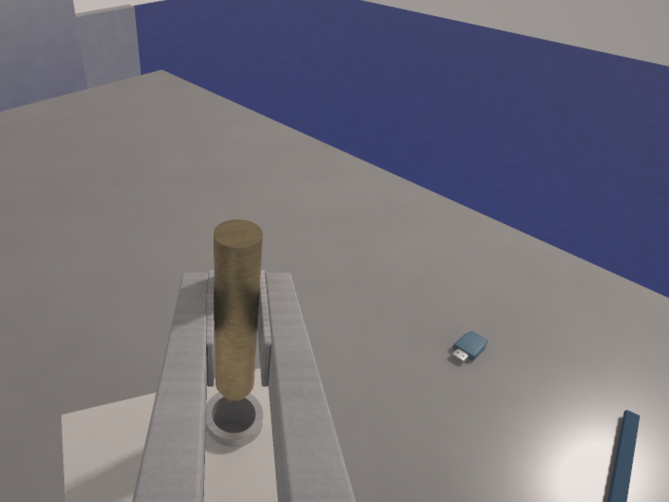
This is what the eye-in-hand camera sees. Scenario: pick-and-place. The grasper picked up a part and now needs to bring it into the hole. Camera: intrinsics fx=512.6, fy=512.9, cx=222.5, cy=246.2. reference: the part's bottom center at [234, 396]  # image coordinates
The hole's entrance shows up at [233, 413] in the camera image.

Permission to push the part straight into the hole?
Yes. It's lined up and straight, so slide it straight in.
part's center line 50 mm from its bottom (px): [237, 265]
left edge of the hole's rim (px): [211, 412]
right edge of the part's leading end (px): [242, 397]
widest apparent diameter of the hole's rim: 44 px
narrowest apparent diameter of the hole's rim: 38 px
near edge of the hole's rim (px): [233, 433]
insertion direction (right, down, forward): [0.00, 0.79, 0.61]
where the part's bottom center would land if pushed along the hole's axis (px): [233, 414]
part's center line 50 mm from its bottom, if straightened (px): [237, 267]
